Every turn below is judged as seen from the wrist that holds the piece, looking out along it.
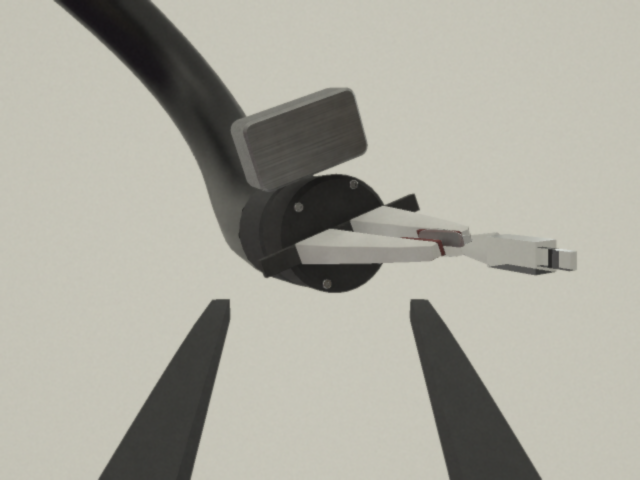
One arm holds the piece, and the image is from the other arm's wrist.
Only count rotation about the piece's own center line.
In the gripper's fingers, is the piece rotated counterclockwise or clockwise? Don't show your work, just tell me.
counterclockwise

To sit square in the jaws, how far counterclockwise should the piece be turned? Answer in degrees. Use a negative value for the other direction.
-18
